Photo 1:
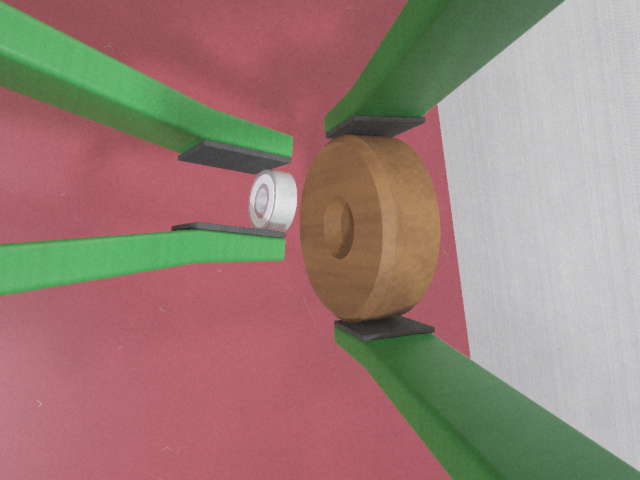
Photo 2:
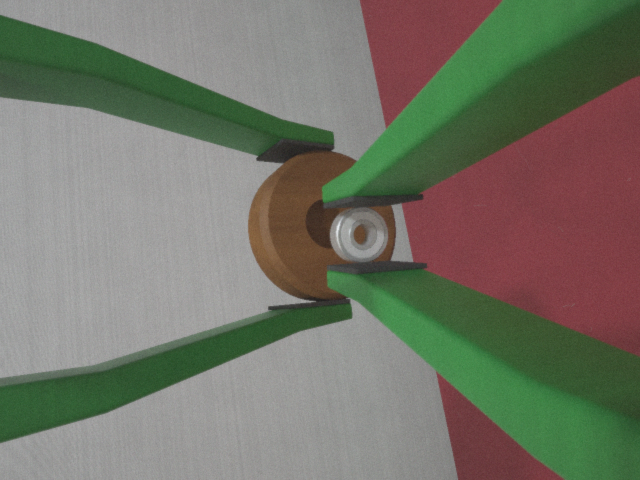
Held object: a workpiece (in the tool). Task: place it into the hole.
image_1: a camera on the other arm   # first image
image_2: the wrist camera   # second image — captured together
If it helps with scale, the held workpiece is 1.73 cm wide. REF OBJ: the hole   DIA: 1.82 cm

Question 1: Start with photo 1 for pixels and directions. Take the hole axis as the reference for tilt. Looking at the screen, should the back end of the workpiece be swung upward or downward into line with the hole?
downward
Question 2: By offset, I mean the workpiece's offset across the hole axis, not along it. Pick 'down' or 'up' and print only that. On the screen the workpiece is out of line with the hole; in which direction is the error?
up
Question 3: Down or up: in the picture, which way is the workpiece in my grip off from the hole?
up
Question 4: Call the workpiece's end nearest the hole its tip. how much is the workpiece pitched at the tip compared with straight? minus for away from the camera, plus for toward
-7°
